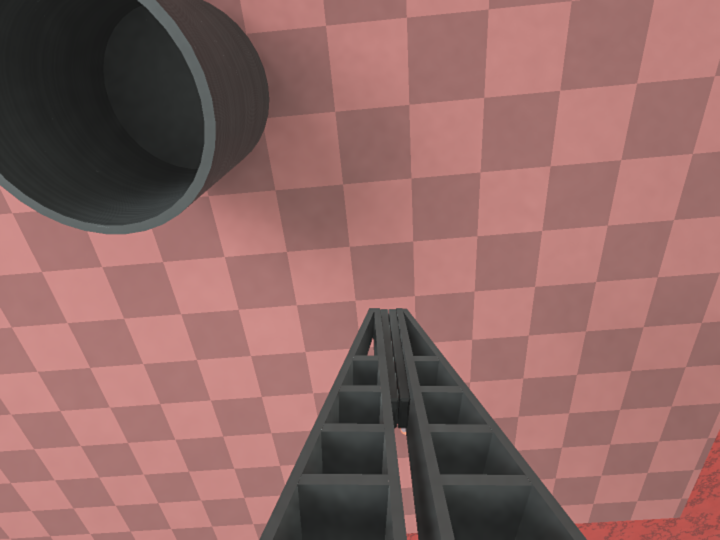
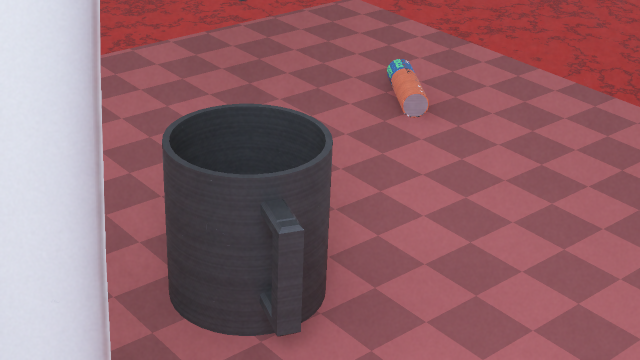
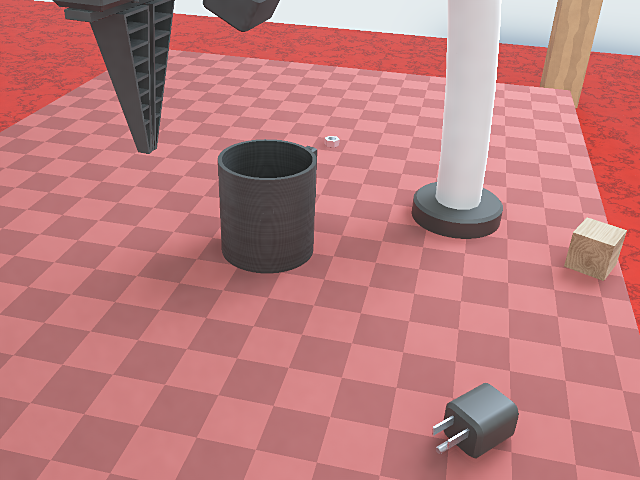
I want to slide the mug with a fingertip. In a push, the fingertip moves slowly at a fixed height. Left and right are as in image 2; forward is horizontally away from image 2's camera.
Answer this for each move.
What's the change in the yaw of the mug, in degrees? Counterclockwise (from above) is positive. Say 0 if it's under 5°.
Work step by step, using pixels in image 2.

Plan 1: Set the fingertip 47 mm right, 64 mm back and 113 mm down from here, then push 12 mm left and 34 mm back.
Center of mass: [251, 233]
Path: [315, 223] to [292, 254]
Looking along the push, its line passes 14 mm left of the center of mass.
Pushing on the left turns it clockwise.
Answer: -16
